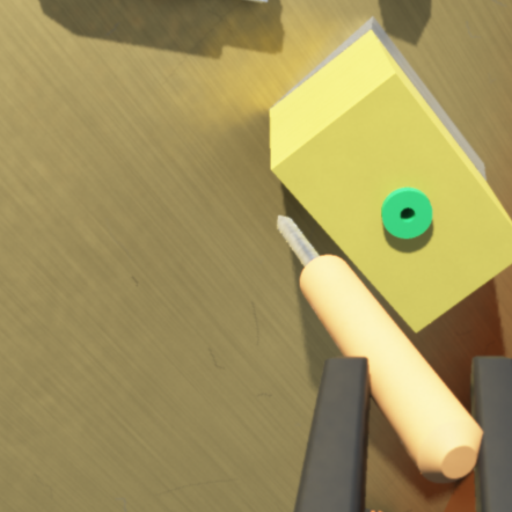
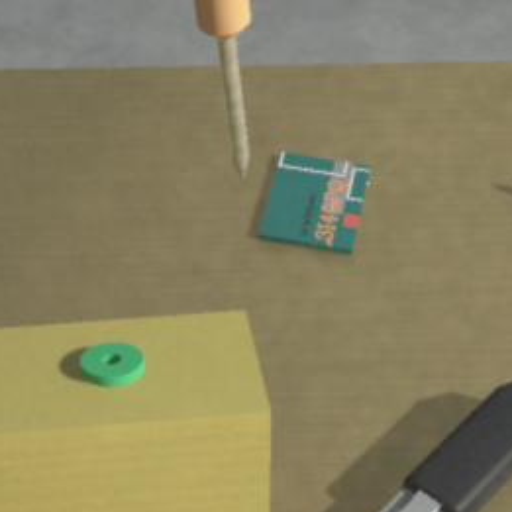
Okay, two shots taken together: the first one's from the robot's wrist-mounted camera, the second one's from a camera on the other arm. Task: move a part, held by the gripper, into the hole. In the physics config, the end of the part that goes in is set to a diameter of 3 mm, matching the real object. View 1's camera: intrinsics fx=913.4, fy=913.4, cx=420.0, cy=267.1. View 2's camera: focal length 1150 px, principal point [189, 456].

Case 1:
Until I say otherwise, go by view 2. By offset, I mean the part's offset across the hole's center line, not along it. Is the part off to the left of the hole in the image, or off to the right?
It's off to the right.

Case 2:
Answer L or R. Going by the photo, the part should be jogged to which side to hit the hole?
L

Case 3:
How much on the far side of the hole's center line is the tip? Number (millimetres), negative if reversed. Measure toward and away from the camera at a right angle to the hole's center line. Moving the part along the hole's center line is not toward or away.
16.9

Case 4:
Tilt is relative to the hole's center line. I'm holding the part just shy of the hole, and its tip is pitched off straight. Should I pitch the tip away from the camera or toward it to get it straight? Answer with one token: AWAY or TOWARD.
TOWARD

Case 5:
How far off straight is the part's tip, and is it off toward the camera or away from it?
12°, away from the camera

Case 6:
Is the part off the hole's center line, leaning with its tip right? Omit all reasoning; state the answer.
yes
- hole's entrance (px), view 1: [407, 214]
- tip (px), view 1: [279, 216]
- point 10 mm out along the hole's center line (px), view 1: [414, 232]
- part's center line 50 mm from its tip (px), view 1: [368, 338]
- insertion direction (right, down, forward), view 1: [-0.15, -0.42, 0.90]
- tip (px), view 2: [242, 178]
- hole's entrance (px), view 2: [111, 359]
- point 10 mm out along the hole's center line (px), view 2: [107, 309]
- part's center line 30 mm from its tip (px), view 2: [223, 18]
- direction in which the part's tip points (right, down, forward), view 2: [0.13, 0.63, 0.76]
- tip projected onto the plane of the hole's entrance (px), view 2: [242, 304]
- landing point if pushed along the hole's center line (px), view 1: [277, 171]
